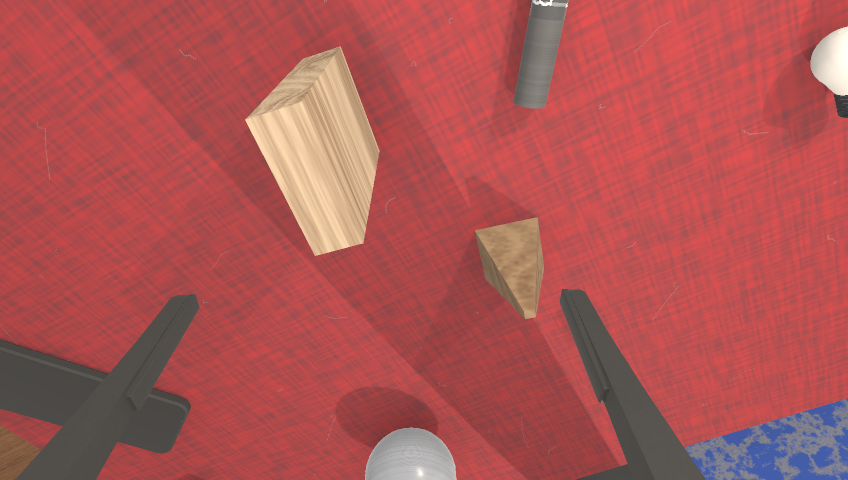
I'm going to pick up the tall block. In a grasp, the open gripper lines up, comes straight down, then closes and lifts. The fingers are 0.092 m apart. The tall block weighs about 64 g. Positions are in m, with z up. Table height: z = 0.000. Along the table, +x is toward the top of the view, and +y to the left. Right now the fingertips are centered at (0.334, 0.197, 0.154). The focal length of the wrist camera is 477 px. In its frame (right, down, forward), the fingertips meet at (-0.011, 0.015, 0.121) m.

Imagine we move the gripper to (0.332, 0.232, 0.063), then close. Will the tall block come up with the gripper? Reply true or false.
true

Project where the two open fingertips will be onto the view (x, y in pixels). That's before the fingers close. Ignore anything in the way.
(198, 163) and (419, 160)

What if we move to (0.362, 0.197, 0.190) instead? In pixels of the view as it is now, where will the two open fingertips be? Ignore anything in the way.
(64, 307) and (644, 298)

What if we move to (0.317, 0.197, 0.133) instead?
(237, 299) and (535, 294)

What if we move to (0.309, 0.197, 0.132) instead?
(243, 317) and (531, 313)

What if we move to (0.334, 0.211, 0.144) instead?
(160, 278) and (501, 273)

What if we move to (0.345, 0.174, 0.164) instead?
(269, 290) and (679, 284)

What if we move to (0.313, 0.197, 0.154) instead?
(216, 357) and (549, 352)

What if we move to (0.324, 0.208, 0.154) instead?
(164, 329) and (512, 324)
